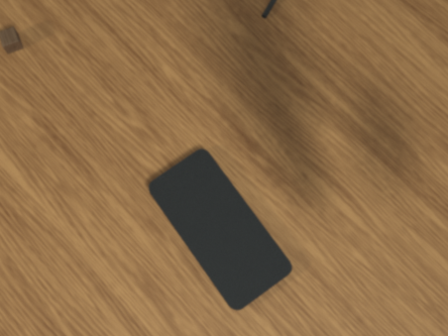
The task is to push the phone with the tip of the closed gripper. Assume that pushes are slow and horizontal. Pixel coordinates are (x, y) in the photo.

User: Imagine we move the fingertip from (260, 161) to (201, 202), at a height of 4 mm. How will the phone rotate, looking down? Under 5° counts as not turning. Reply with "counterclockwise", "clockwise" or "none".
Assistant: counterclockwise
